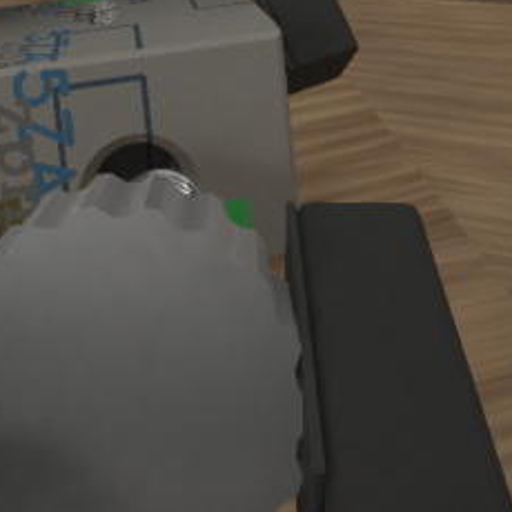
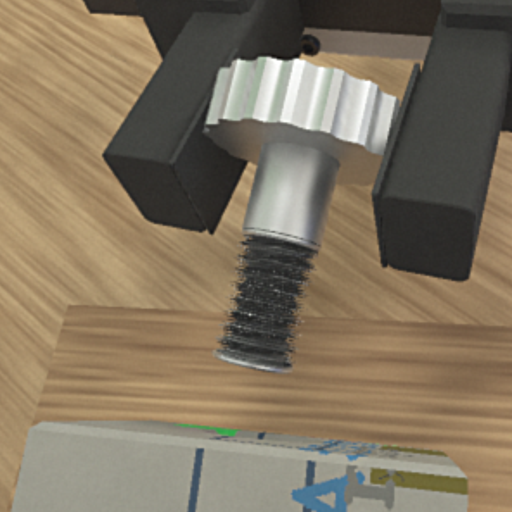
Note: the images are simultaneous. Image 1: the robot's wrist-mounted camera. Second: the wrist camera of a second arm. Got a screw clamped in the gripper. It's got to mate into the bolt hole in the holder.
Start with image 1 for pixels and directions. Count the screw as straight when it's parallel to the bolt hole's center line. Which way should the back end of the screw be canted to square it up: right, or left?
It should be canted right.

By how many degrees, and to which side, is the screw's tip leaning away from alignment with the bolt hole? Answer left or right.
8 degrees, right

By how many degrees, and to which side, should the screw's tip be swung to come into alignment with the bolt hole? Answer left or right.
8 degrees, left

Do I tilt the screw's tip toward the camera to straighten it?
Yes.

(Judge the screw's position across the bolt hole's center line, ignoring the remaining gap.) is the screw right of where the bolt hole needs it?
yes

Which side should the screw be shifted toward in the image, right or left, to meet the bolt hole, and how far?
Left, 2.6 mm

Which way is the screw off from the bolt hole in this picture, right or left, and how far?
Right, 2.6 mm

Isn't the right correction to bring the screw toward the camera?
No

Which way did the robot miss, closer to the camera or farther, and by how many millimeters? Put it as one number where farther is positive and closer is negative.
-1.0 mm
